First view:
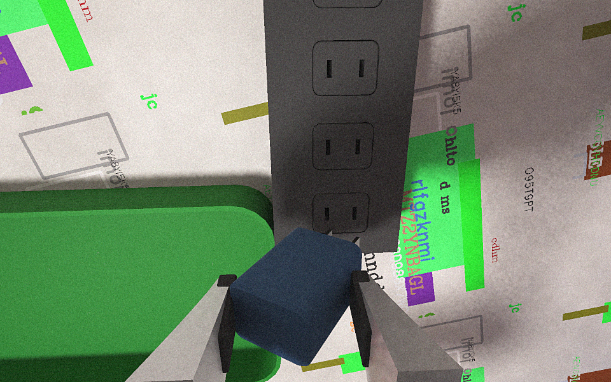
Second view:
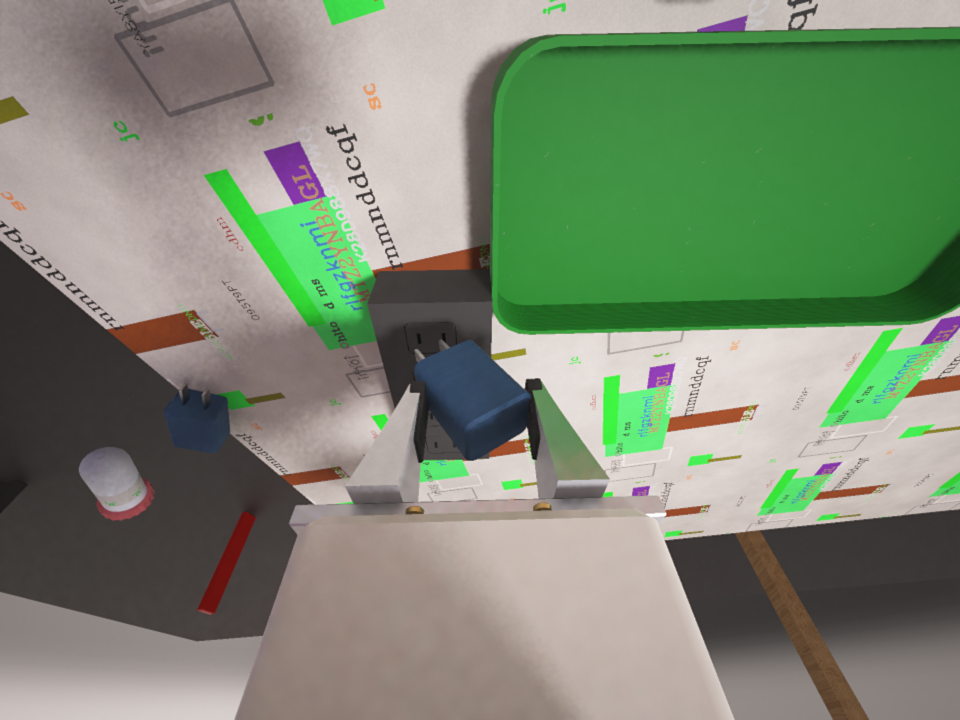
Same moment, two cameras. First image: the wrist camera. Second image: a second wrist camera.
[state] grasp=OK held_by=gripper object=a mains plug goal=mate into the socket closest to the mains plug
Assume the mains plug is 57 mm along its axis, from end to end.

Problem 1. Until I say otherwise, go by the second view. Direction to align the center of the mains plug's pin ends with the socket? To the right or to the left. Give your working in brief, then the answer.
Tip at (428, 349), socket at (431, 338)
Gap along the axis ≈ 14.1 mm
Pushed straight in, it lands at (430, 330)
Its miss has a component of 1.5 px to the left
Scale that way ≈ 1.99 px/mm
Offset = 1.5 / 1.99 = 0.8 mm
Answer: right
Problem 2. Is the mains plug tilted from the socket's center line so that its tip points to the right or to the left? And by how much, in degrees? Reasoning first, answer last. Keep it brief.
Tip at (428, 349)
50 mm back along its center line: (489, 417)
If it were straight, that would be at (417, 437)
The difference has a component of 68.8 px to the right
At about 2.63 px/mm, that's 68.8 / 2.63 = 26.2 mm
Its tail end leans asin(26.2 / 50) = 32° that way, so its tip points to the left
Answer: 32 degrees left
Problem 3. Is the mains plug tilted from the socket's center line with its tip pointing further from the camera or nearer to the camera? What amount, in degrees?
9 degrees further
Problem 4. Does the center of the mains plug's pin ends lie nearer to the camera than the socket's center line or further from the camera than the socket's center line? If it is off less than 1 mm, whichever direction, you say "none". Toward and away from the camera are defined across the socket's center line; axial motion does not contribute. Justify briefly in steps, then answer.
The second view: tip at (428, 349), socket at (431, 338)
The first view: tip at (344, 238), socket at (340, 213)
Let g be the gap along the axis, d the offset away from the second view's camera, and s the offset to the right in the second view
s ≈ -0.8 mm
In the second view it looks 5.2 mm out along the axis: 0.64 g + 0.77 d = 5.2
In the first view it looks 10.8 mm out along the axis: 0.47 g - 0.79 d - 0.4 s = 10.8
Solving: g = 14.0 mm, d = -4.9 mm
Answer: nearer
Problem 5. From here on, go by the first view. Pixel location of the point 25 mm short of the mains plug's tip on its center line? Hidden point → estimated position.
(316, 270)
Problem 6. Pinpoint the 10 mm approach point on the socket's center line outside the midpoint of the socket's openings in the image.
(343, 224)
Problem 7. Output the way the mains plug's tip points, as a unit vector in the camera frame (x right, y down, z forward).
[0.50, -0.37, 0.78]
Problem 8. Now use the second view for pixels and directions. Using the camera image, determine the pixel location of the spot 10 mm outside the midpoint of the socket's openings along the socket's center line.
(429, 351)
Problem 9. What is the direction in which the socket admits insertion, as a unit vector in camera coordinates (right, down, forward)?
[-0.02, -0.68, 0.73]
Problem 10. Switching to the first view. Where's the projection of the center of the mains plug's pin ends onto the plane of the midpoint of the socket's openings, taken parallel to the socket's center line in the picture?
(340, 223)
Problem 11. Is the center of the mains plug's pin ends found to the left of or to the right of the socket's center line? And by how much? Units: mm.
1.5 mm left
